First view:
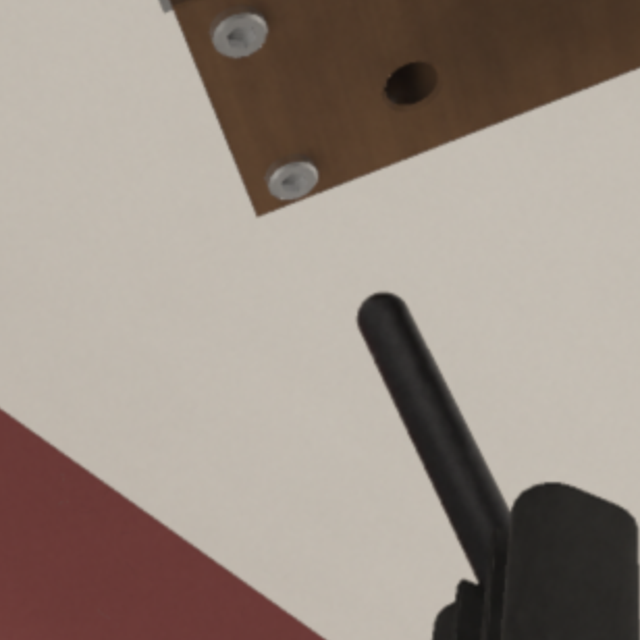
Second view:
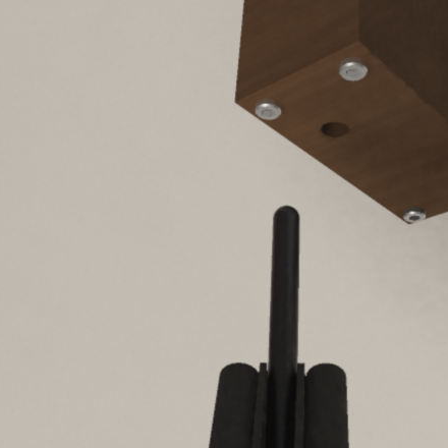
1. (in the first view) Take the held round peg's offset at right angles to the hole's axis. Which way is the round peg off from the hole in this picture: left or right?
left
